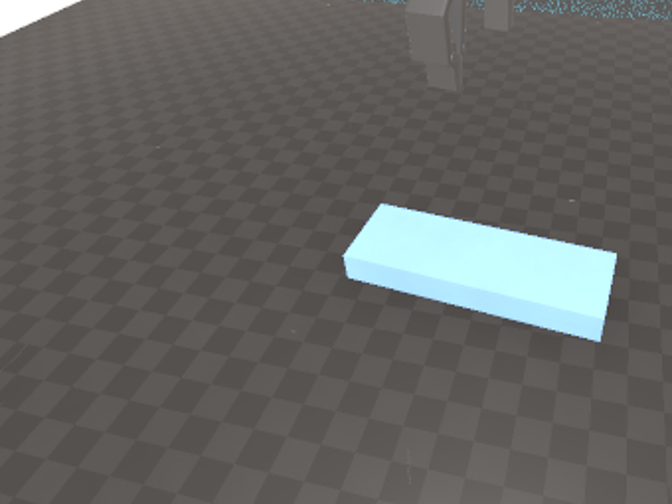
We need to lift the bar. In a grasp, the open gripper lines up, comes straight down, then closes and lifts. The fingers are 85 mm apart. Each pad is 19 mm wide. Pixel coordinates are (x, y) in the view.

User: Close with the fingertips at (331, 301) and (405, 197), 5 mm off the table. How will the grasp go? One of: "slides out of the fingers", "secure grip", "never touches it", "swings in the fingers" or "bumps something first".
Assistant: secure grip
